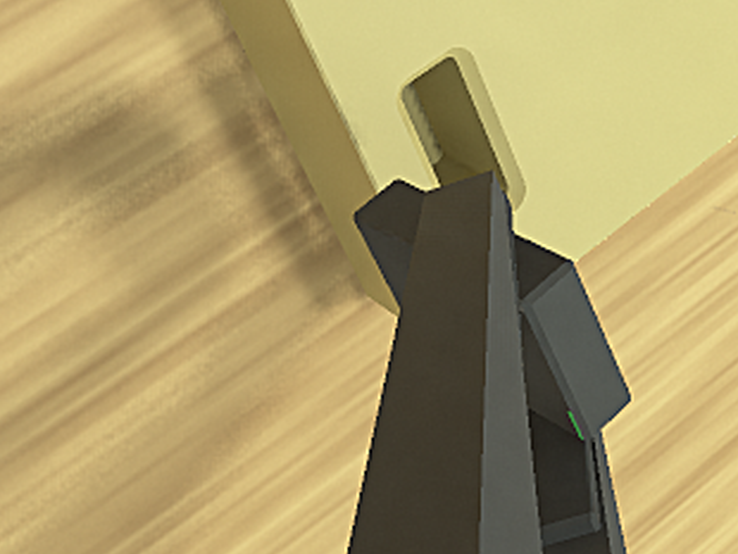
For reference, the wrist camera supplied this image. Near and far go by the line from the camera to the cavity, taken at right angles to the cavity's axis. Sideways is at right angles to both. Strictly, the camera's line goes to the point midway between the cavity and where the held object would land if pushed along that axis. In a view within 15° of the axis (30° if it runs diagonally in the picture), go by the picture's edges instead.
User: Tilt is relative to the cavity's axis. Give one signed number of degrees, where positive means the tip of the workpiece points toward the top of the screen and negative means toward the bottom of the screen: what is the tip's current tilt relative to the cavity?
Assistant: -3
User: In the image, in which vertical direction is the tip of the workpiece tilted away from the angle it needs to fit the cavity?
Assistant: Down
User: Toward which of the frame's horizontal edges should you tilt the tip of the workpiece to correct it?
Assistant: Toward the top edge
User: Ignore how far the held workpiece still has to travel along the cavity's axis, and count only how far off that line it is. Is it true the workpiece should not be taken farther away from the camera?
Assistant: No
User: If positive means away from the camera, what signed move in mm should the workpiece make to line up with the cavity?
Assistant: +6.5 mm
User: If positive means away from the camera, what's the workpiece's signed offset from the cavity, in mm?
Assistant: -6.5 mm
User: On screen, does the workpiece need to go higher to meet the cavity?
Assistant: Yes
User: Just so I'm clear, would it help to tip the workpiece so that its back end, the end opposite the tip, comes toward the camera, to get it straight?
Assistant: Yes
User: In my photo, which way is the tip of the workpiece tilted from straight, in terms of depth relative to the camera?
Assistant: Toward the camera
